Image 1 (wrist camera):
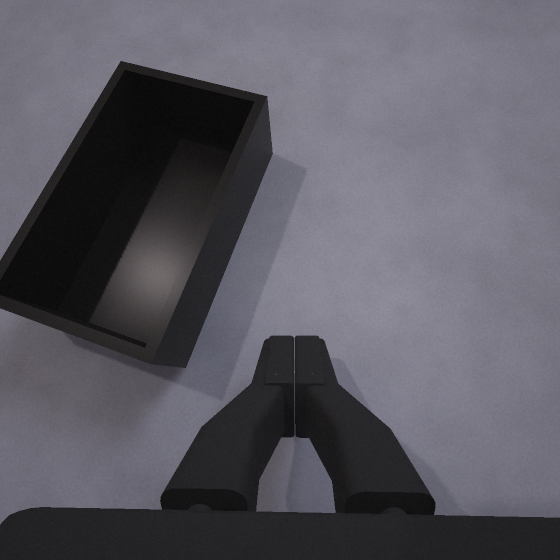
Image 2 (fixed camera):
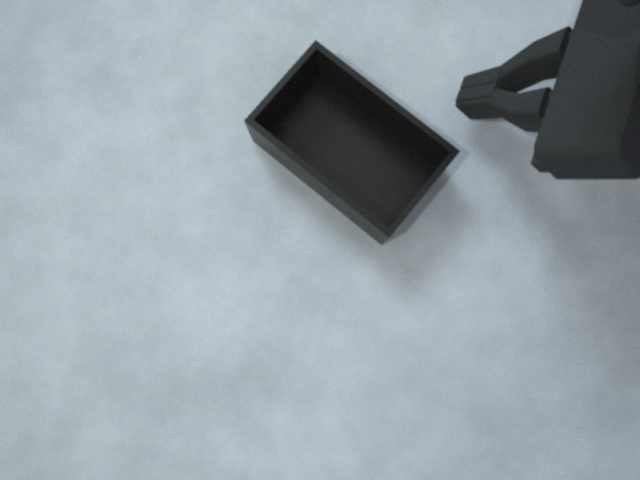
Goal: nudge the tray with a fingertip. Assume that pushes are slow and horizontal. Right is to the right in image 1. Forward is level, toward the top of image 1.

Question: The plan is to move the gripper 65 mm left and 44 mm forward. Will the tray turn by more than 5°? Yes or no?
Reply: Yes

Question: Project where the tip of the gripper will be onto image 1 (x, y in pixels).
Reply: (139, 253)

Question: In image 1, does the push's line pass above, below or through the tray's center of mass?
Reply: Below it
